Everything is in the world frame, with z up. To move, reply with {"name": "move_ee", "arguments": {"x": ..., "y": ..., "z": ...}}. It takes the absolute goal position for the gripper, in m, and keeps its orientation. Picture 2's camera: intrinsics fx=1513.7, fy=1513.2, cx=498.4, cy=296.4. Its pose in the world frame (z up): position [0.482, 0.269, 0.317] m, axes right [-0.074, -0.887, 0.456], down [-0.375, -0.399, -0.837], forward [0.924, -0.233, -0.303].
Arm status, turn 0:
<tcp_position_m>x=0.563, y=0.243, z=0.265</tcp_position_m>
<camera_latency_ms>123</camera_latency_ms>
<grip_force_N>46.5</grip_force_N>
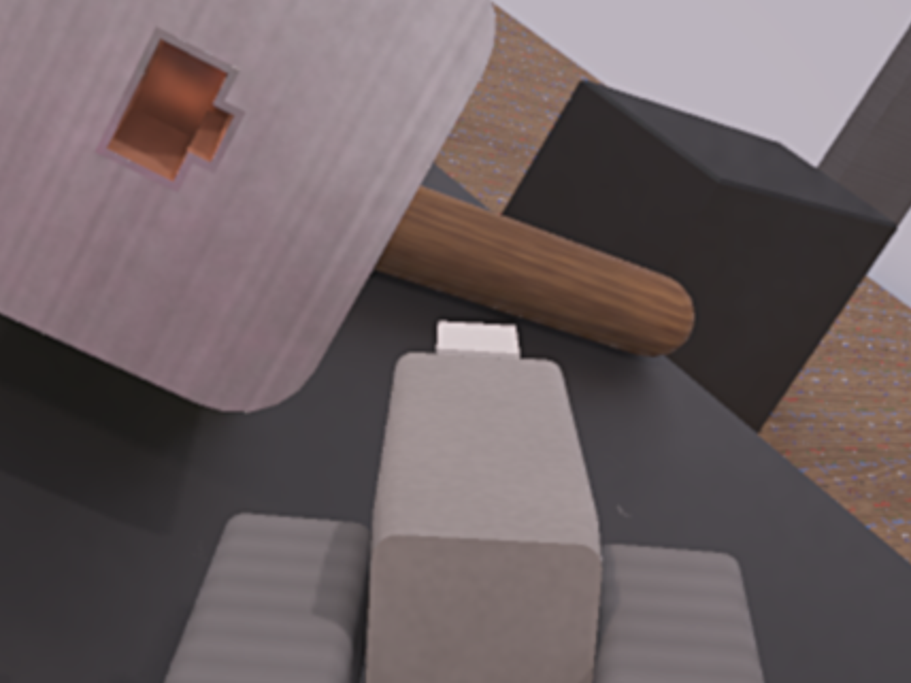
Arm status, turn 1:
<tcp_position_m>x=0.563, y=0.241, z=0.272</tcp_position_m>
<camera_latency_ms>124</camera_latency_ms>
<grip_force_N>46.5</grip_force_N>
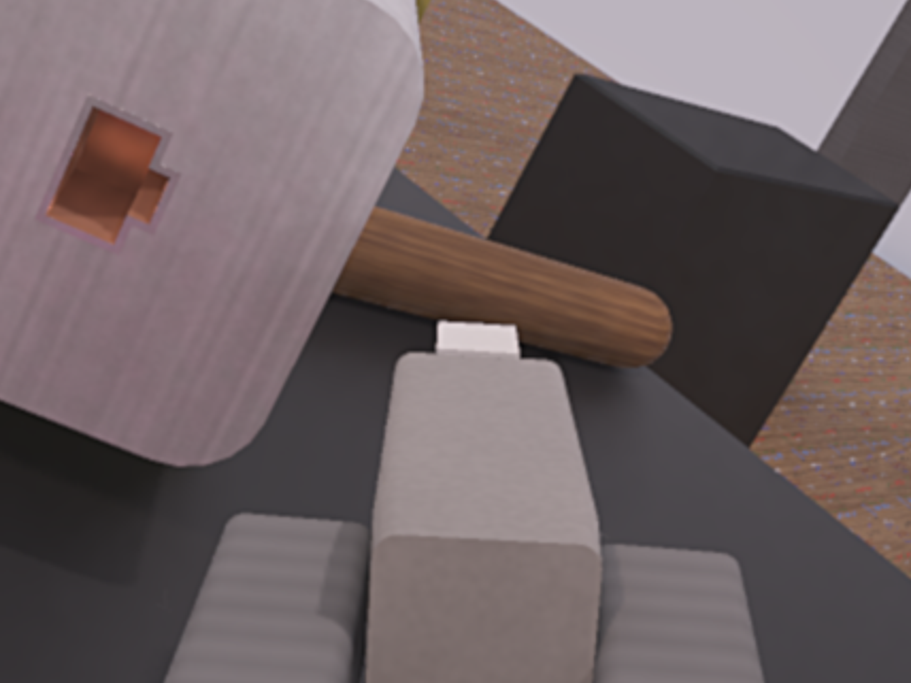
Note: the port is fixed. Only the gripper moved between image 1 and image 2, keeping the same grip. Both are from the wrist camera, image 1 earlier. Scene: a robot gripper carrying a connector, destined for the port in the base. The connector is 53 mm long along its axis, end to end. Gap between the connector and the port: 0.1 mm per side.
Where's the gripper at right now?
x=0.563, y=0.241, z=0.272
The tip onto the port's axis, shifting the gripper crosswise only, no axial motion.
{"name": "move_ee", "arguments": {"x": 0.563, "y": 0.278, "z": 0.270}}
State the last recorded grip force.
46.5 N
